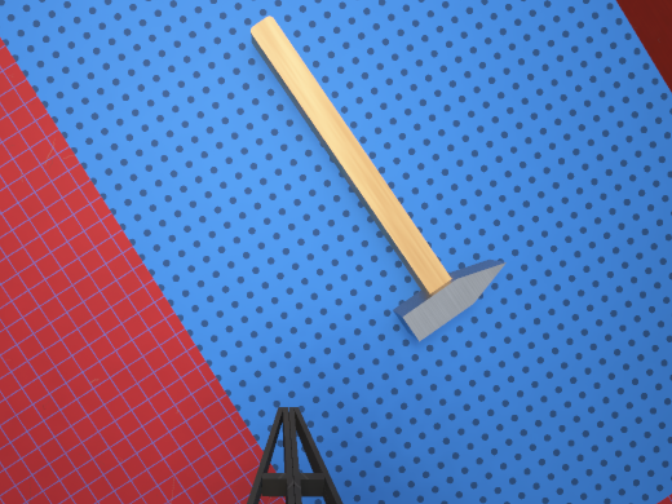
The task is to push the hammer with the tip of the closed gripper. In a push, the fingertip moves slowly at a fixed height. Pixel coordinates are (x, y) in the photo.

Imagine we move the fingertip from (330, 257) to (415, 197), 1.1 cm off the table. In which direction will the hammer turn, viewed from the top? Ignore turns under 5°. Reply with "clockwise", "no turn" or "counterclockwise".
clockwise

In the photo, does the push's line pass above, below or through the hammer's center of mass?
Above it

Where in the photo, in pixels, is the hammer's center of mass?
(428, 277)
